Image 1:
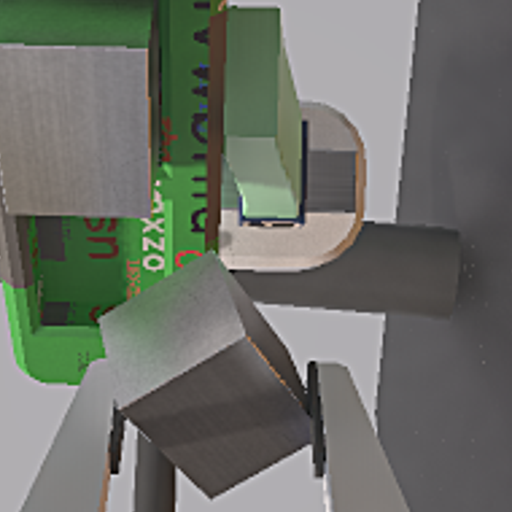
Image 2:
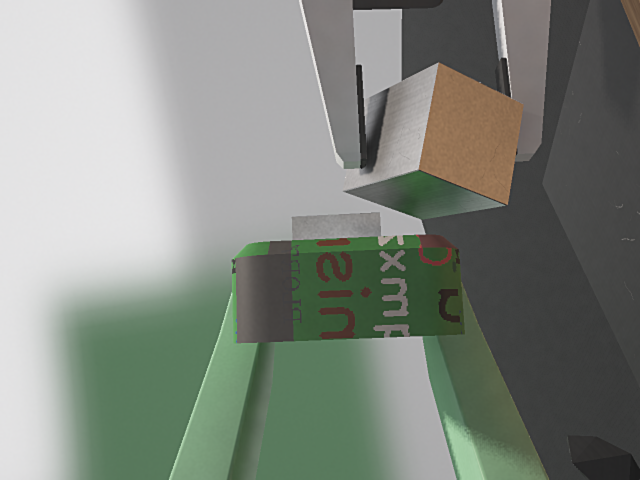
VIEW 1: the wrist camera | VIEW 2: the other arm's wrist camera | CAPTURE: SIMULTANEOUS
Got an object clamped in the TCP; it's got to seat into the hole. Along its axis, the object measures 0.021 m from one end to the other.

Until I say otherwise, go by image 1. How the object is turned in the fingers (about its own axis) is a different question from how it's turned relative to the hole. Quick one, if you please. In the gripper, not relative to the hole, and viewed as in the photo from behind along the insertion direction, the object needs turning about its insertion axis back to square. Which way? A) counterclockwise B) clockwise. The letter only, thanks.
B

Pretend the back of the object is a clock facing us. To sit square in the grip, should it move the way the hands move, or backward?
It should move the way the hands move, 30°.

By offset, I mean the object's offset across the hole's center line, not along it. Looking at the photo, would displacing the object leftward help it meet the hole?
Yes

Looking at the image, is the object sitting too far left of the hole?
No

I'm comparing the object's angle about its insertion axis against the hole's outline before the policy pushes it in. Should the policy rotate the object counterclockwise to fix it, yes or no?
No.

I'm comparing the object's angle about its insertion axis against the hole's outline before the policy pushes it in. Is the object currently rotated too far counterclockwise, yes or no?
Yes.

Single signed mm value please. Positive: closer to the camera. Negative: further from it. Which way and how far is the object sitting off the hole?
-2

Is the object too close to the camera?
No.

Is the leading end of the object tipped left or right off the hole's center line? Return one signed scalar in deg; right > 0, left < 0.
-14
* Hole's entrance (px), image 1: (97, 272)
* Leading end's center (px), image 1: (196, 334)
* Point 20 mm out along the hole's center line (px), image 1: (83, 356)
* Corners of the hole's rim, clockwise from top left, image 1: (21, 202), (162, 206), (165, 334), (38, 330)
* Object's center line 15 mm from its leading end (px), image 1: (217, 396)
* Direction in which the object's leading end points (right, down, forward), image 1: [-0.22, -0.62, 0.75]
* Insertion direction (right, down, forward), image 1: [0.02, -0.68, 0.74]
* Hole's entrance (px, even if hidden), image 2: (336, 258)
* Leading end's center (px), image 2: (420, 198)
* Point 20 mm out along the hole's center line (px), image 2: (332, 162)
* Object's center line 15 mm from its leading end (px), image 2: (433, 128)
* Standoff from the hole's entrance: 11 mm
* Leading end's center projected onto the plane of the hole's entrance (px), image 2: (423, 252)
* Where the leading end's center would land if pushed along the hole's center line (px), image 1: (198, 290)
